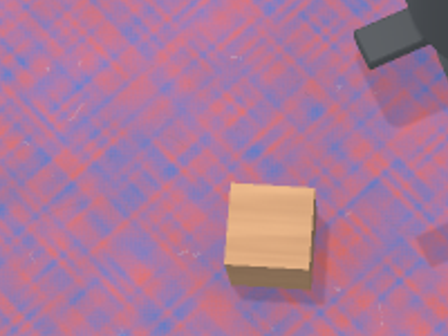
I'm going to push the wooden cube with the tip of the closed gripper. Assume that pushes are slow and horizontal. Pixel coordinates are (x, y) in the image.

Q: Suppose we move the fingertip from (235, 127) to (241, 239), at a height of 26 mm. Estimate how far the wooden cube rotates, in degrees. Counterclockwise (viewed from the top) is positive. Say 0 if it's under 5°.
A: 45
